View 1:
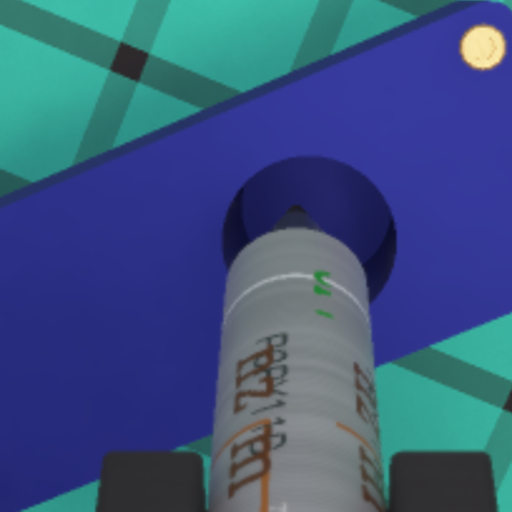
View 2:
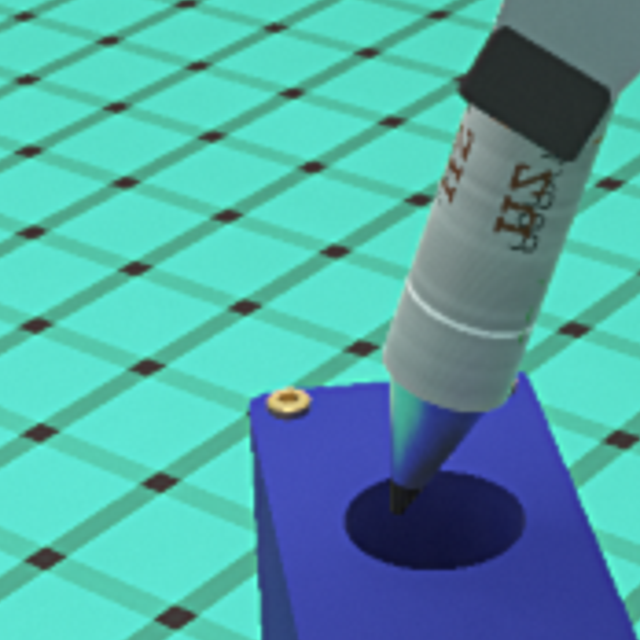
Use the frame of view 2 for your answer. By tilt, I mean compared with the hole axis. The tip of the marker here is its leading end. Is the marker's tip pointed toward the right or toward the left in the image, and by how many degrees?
Toward the left, 18.1°
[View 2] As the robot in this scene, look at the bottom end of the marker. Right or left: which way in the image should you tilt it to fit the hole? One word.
right
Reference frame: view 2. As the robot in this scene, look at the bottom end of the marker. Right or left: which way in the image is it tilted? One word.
left
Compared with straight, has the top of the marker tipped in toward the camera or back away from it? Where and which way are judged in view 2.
It has tipped 2.4 degrees in toward the camera.
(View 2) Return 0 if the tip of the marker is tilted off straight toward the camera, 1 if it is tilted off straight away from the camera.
1
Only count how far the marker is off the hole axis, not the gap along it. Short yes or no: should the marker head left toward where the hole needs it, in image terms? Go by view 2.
No
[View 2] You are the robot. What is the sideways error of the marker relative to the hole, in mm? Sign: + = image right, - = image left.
-4.9 mm
